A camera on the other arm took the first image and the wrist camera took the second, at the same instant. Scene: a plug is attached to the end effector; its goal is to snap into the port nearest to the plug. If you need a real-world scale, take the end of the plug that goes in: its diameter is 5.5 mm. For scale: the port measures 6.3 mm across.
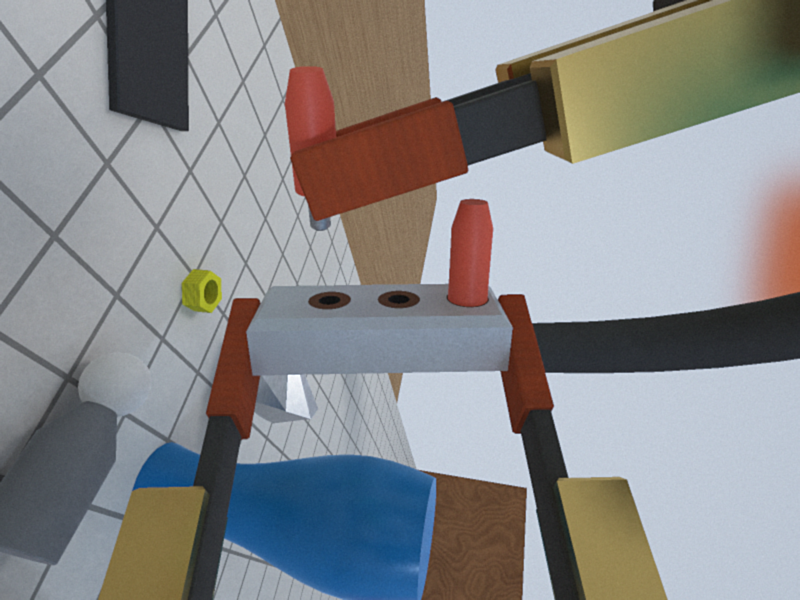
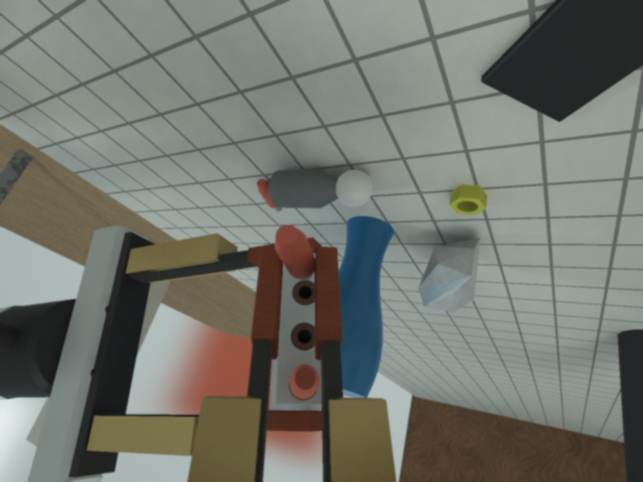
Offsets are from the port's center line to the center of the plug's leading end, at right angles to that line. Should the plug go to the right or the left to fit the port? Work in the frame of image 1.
It should go to the right.
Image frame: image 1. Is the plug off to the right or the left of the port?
It's off to the left.
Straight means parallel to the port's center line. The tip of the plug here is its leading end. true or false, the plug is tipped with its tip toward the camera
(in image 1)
false
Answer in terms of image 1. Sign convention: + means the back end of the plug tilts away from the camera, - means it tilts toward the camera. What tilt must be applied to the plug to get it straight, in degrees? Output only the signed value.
+11
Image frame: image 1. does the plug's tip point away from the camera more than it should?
yes
